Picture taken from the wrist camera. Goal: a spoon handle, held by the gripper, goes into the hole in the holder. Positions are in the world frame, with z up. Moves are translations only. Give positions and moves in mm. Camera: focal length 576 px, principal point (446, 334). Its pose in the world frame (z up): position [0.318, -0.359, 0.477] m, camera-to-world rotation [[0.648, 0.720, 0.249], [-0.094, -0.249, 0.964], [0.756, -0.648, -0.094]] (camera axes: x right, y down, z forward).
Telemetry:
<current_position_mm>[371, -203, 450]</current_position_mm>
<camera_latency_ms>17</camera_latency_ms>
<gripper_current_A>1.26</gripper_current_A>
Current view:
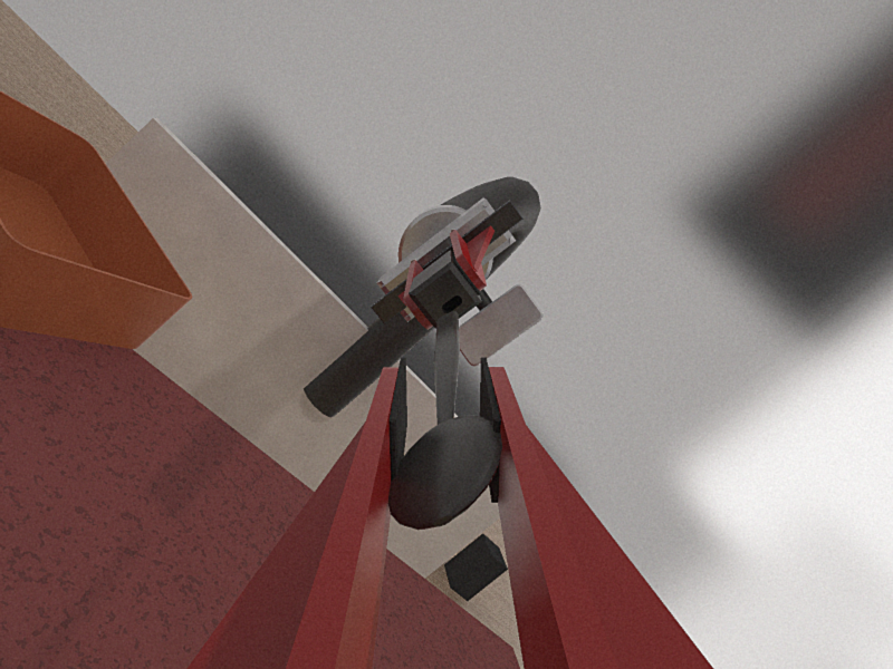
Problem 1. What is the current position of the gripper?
[371, -203, 450]
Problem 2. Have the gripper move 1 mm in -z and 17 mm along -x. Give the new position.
[354, -203, 449]
